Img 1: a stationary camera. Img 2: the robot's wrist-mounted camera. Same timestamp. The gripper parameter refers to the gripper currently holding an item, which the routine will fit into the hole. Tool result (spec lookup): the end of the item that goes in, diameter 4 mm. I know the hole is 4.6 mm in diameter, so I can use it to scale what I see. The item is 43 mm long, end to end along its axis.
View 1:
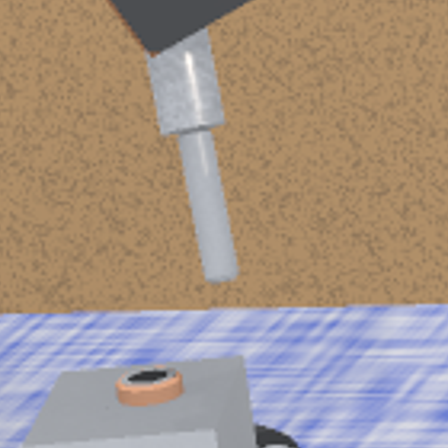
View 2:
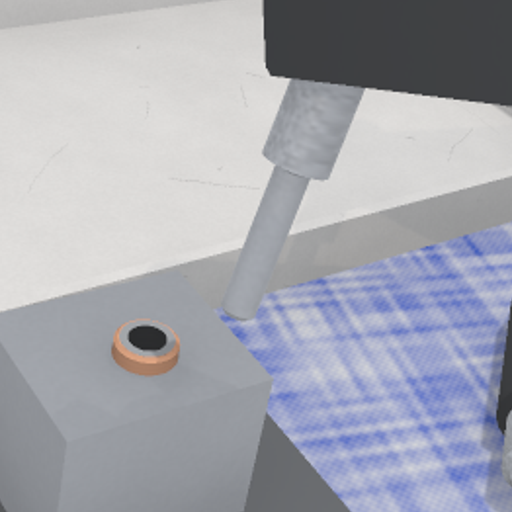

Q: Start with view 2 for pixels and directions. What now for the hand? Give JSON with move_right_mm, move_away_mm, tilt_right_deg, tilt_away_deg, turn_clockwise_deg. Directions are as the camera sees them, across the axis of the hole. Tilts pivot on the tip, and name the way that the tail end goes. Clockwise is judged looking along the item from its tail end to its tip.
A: {"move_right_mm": -9.2, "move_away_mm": 5.0, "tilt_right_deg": -10, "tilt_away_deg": -15, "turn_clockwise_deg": 0}
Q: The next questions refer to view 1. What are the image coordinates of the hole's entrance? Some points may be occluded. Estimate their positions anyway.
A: x=148, y=376
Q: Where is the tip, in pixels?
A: x=223, y=281
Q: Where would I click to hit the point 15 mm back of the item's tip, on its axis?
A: x=198, y=154
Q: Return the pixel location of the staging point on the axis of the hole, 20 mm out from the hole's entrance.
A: x=122, y=211
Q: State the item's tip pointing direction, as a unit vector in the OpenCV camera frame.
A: [0.19, 0.98, 0.02]
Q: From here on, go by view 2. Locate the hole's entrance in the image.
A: x=147, y=338
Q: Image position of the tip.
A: x=235, y=314
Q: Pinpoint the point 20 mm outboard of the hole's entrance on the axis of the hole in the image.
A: x=171, y=192
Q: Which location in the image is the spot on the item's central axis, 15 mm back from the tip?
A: x=285, y=190
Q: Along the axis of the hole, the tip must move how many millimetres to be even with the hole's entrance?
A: 9 mm
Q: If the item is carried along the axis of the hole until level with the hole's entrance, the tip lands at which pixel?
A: x=222, y=381
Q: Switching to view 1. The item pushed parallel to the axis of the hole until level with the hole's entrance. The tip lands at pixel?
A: x=234, y=357
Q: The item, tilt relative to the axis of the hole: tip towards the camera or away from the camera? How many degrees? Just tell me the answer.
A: 18° towards
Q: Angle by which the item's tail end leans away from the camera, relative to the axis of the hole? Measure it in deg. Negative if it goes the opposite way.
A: 18
